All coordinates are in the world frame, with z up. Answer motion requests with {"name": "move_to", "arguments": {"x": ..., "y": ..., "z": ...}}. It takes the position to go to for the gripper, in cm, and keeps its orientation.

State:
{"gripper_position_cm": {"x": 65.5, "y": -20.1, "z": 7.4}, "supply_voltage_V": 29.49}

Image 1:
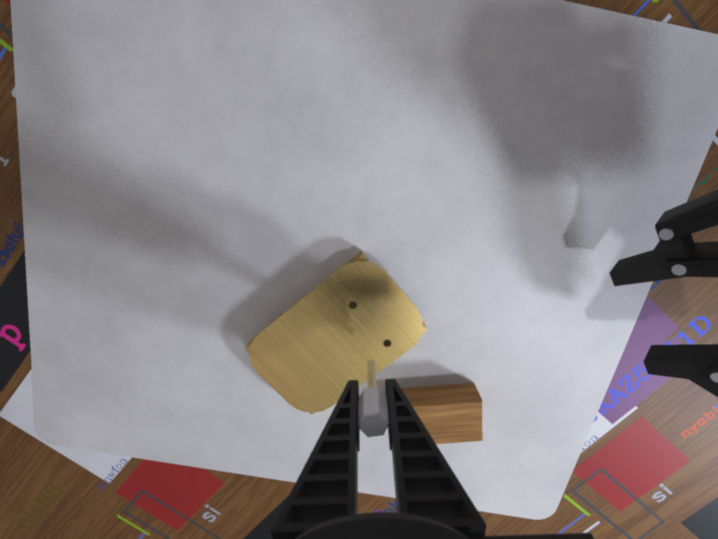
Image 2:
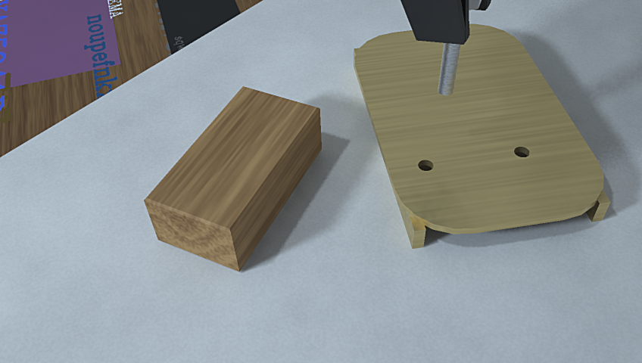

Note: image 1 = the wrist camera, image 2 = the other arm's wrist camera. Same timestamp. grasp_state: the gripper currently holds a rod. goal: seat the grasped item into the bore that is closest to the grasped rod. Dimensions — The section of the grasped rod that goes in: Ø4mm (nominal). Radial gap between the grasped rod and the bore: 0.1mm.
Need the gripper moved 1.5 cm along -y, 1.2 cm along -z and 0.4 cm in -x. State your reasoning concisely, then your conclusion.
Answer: Now at {"x": 65.5, "y": -20.1, "z": 7.4}
Move by {"x": -0.4, "y": -1.5, "z": -1.2}
x: 65.5 - 0.4 = 65.1
y: -20.1 - 1.5 = -21.6
z: 7.4 - 1.2 = 6.2
Answer: {"name": "move_to", "arguments": {"x": 65.1, "y": -21.6, "z": 6.2}}
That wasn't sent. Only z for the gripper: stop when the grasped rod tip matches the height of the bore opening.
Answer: {"name": "move_to", "arguments": {"x": 65.5, "y": -20.1, "z": 5.4}}
